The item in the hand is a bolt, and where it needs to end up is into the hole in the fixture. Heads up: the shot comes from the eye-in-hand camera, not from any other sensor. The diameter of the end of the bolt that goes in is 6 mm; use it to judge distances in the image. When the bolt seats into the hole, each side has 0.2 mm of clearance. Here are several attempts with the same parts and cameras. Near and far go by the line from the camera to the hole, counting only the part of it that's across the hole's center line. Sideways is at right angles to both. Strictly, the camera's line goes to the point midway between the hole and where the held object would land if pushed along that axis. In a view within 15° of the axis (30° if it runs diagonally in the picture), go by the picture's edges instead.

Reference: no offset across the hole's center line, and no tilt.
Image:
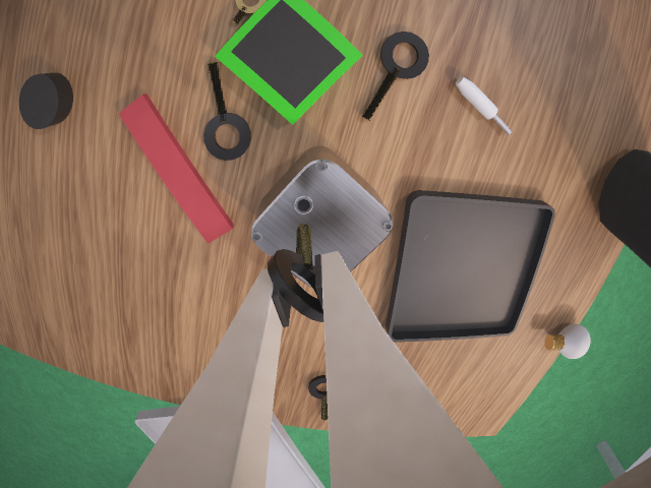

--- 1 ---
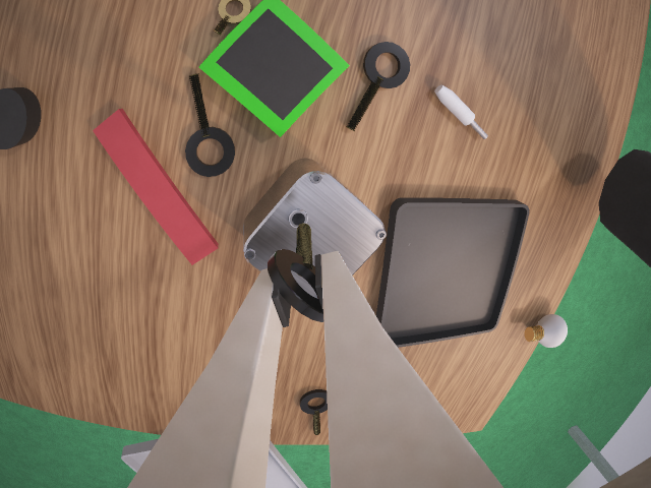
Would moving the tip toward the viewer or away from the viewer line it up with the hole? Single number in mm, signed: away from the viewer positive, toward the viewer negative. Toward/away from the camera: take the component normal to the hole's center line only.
4.0
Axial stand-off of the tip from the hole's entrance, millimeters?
23.1 mm

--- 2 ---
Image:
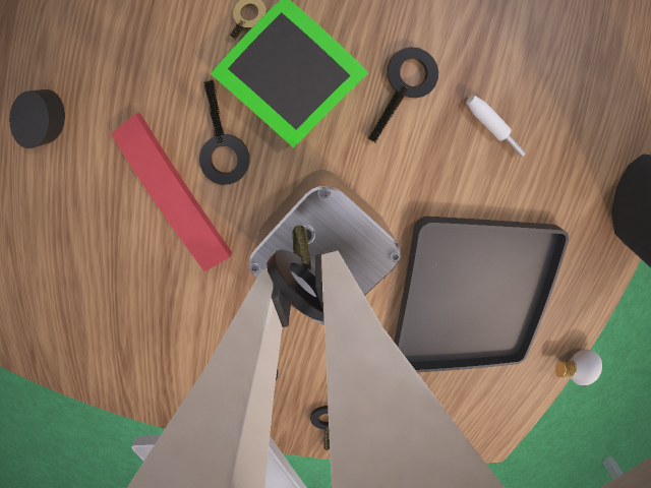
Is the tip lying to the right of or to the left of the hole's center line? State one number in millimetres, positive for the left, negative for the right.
2.5
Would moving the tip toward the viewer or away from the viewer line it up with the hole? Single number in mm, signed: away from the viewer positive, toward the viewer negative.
6.8
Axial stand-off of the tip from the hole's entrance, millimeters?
12.3 mm

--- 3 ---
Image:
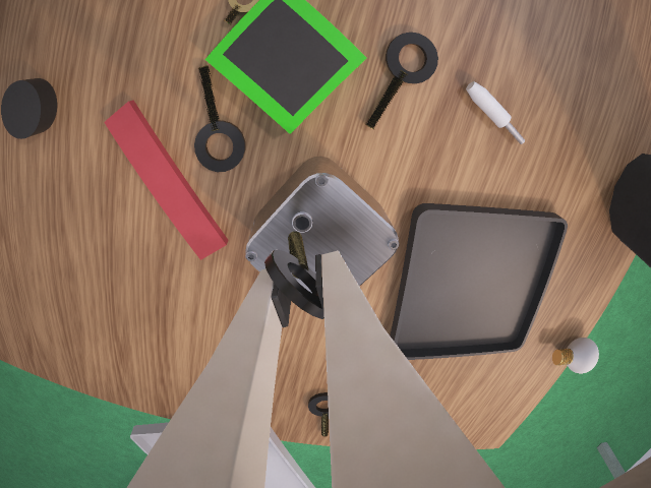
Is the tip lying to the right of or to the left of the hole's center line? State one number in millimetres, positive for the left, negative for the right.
3.0
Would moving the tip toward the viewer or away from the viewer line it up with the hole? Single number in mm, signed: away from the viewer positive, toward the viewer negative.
-1.4
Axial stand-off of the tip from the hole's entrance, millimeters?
12.2 mm

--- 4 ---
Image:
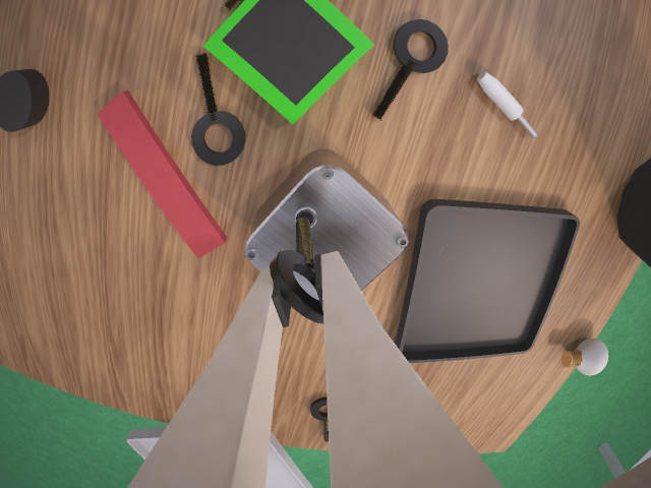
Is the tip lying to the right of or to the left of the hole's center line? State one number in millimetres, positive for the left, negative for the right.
1.3
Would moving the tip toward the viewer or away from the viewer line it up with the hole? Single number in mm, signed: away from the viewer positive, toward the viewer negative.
-0.8
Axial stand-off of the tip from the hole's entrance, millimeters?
3.1 mm

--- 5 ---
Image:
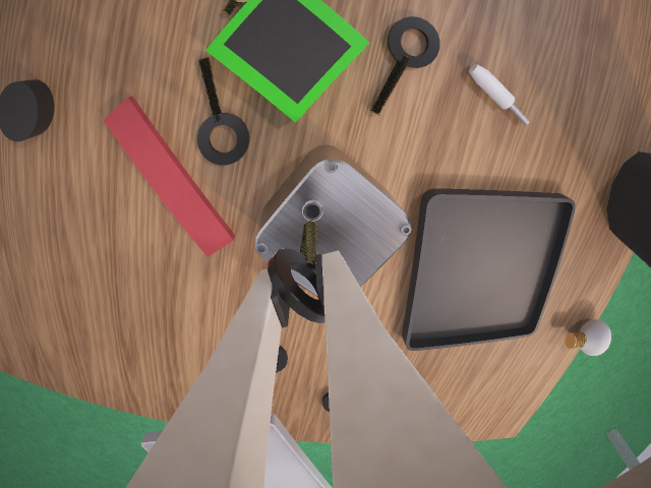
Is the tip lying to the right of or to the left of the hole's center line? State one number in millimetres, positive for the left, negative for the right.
1.7
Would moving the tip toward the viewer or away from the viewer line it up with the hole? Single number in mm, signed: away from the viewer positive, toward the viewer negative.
-2.7
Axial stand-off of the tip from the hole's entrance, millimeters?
10.2 mm

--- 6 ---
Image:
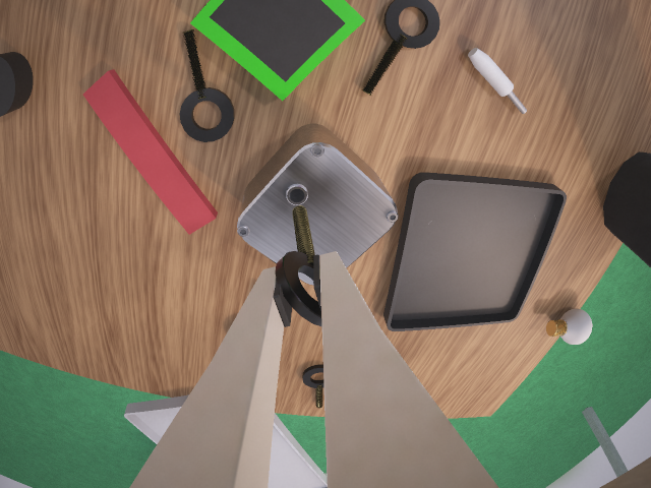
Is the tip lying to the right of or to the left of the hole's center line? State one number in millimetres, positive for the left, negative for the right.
-0.5
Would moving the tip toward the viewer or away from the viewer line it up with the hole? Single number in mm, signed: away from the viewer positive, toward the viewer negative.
-2.6
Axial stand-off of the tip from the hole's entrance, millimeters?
9.5 mm

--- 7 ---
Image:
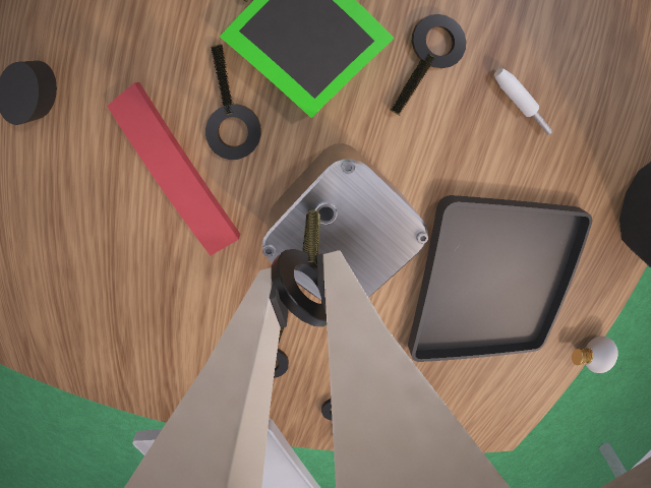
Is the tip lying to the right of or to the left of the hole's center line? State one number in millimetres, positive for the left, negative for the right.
5.2
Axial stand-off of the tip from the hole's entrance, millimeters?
0.6 mm
